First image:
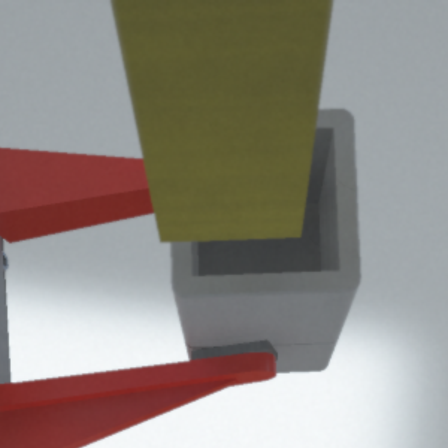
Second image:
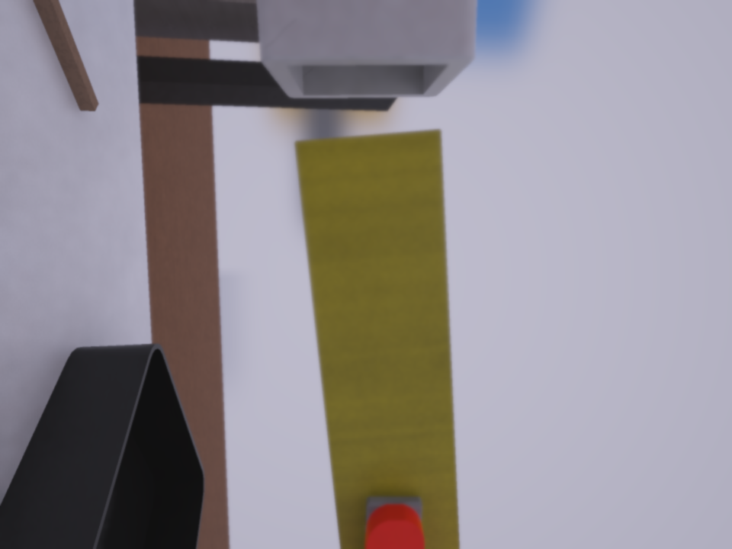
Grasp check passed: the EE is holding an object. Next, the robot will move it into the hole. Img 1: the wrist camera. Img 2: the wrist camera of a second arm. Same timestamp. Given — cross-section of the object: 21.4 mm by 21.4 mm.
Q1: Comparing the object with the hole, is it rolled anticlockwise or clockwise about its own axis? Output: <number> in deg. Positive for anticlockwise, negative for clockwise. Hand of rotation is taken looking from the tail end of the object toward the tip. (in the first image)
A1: 0.0
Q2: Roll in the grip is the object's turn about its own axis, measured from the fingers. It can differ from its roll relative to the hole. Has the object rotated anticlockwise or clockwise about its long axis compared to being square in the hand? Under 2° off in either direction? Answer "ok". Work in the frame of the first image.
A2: ok
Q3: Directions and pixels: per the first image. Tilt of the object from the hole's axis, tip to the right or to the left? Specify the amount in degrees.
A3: right, 0.2°
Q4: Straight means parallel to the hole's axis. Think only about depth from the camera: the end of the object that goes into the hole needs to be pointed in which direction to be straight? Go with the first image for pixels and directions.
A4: Away from the camera
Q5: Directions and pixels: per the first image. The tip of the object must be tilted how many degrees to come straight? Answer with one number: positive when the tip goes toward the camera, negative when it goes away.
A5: -4.0°
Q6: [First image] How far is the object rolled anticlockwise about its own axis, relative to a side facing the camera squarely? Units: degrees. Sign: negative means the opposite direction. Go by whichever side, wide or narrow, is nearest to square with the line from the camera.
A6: 0.0
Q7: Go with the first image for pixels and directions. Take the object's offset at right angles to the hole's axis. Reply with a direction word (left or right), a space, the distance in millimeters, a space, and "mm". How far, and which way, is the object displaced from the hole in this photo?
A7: left 5.6 mm
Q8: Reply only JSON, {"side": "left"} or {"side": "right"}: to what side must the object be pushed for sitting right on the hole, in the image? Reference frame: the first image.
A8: {"side": "right"}
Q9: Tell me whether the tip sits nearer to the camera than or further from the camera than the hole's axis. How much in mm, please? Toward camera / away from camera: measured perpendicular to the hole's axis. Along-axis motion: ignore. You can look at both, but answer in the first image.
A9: nearer, 0.5 mm
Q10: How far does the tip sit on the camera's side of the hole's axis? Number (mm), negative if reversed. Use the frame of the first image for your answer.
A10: 0.5
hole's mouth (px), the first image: [263, 201]
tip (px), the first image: [228, 174]
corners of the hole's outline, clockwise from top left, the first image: [187, 133], [334, 127], [339, 270], [192, 276]
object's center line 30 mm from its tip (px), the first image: [223, 38]
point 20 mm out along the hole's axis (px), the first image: [266, 139]
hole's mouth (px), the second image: [365, 82]
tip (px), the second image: [365, 140]
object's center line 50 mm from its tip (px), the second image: [387, 410]
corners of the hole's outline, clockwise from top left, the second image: [286, 65], [448, 64], [423, 94], [303, 95]
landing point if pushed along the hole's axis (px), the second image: [364, 74]
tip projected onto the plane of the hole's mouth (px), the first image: [229, 204]
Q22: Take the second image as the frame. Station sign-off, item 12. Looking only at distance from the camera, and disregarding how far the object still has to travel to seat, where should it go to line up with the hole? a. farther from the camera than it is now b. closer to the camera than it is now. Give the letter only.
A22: a
